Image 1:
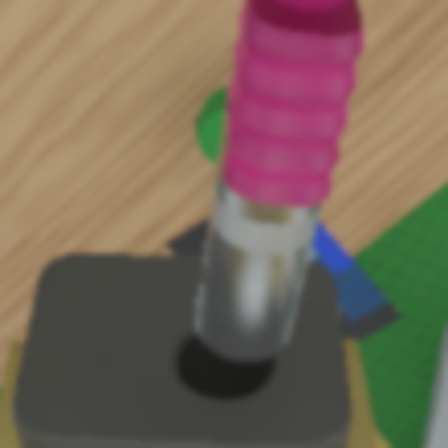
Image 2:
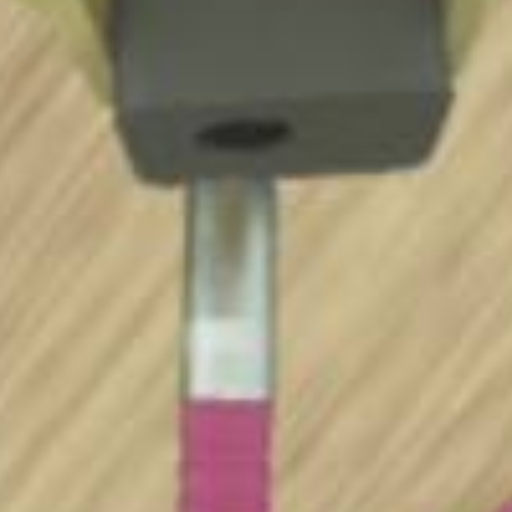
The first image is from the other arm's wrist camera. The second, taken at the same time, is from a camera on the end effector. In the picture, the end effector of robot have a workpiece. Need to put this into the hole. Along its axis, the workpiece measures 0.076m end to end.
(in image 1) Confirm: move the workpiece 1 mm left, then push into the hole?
Not yet. Swing the workpiece's back end 5° left, pivoting on its tip. Then make that move, and slide it straight in.
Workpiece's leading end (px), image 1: (242, 327)
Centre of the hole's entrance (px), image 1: (224, 359)
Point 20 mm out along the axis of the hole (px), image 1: (233, 179)
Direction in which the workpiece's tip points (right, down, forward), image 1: [-0.10, 0.86, 0.49]
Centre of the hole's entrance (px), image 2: (244, 137)
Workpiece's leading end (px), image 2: (231, 187)
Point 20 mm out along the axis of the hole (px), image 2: (260, 369)
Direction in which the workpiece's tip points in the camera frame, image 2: [0.02, -0.98, 0.21]
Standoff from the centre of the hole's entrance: 4 mm
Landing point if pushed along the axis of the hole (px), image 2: (228, 138)
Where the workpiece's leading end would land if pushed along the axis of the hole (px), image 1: (240, 361)
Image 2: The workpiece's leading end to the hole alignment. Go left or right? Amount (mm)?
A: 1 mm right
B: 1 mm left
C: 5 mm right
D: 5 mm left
A
